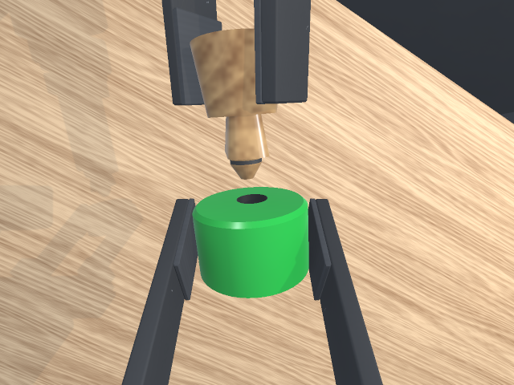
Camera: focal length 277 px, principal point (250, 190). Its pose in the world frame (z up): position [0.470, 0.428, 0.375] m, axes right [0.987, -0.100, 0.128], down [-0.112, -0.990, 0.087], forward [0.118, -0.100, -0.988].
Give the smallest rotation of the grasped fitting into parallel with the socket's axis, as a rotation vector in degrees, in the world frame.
[0, 0, 0]
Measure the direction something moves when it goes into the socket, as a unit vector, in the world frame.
[0.00, -0.98, -0.18]
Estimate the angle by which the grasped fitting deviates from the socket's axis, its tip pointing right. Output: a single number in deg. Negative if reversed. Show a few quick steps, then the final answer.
Tip at (247, 177)
30 mm back along its center line: (240, 95)
If it were straight, that would be at (240, 95)
The difference has a component of 0.0 px left
At about 2.83 px/mm, that's 0.0 / 2.83 = 0.0 mm
Its rear end leans asin(0.0 / 30) = 0° that way
Final answer: 0
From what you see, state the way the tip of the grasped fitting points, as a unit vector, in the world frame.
[0.00, -0.98, -0.18]
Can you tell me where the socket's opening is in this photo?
(252, 198)
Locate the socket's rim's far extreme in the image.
(251, 194)
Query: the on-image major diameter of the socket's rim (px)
31
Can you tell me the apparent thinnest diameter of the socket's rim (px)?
10
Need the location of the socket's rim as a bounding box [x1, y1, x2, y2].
[236, 194, 267, 203]
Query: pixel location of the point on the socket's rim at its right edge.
(267, 197)
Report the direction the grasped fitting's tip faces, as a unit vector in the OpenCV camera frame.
[0.07, 0.96, 0.28]
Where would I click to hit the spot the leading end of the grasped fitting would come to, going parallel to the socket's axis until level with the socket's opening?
(248, 199)
